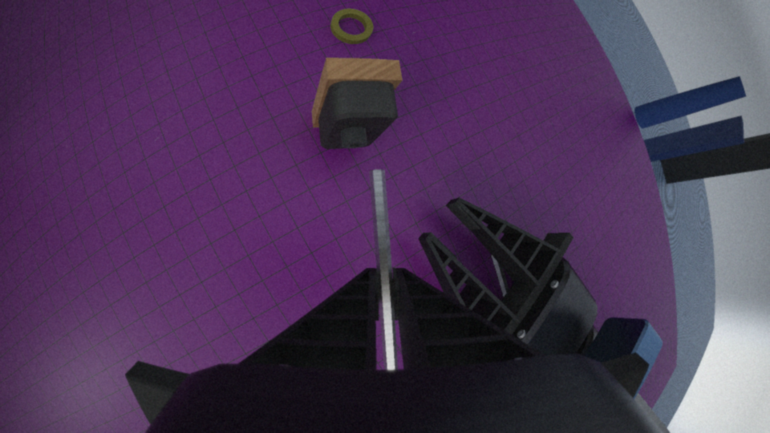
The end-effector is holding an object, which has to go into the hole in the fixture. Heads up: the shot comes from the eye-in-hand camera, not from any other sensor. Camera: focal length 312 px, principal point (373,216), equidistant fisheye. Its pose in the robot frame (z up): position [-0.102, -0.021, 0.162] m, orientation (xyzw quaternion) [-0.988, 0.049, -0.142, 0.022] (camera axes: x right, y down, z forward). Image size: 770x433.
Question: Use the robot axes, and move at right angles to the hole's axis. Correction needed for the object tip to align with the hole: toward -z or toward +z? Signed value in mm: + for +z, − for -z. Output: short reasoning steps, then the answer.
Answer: Move to the right ≈ -7.3 mm, along [0.96, 0.02, 0.28]
Move further from the camera ≈ 23.7 mm, along [0.28, 0.00, -0.96]
z: -7.3 × 0.28 + 23.7 × -0.96 = -24.8 mm
Answer: -24.8
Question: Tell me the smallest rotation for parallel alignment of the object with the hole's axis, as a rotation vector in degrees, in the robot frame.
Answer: [-7, 0, 0]
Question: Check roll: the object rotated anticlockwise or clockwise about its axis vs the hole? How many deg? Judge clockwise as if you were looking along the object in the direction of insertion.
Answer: Can't tell exactly from this view: somewhere between 7° clockwise and 23° anticlockwise. A closer look or another angle would help.
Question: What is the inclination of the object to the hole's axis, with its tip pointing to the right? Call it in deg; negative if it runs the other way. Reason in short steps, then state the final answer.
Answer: Tip at (376,169)
50 mm back along its center line: (386,308)
If it were straight, that would be at (393,313)
The difference has a component of 5.9 px to the left
At about 2.81 px/mm, that's 5.9 / 2.81 = 2.1 mm
Its rear end leans asin(2.1 / 50) = 2° that way, so its tip points to the right
Answer: 2
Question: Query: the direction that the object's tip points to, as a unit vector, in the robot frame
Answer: [-0.01, 0.99, 0.13]
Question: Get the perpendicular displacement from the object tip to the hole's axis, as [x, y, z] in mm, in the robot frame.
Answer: [-0.4, 0.0, -24.8]
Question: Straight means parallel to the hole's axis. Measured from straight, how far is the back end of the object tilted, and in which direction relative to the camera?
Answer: 7°, away from the camera
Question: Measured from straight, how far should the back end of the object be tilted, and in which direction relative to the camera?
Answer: 7°, toward the camera
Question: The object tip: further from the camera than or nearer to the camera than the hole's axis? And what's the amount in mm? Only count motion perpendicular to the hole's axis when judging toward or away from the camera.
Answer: 23.7 mm nearer
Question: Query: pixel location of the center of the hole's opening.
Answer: (354,145)
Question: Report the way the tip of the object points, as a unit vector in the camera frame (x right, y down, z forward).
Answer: [-0.07, -0.99, -0.10]
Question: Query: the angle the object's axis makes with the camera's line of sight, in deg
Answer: 87
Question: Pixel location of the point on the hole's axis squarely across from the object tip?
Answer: (358,181)
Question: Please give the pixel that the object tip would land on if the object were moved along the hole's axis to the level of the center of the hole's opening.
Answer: (371,126)
